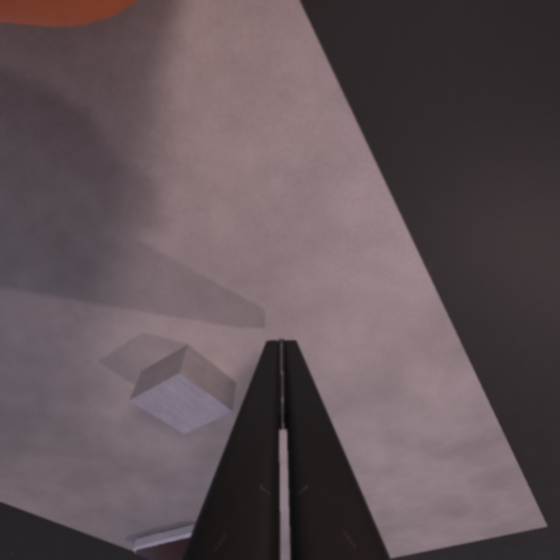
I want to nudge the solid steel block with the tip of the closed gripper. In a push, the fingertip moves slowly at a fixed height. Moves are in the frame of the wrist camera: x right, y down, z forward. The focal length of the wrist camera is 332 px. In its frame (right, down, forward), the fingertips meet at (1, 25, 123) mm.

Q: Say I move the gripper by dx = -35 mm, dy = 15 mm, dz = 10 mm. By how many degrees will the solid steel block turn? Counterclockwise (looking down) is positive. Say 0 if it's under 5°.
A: 17

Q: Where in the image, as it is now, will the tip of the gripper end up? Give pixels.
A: (193, 378)

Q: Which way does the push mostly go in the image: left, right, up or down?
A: left
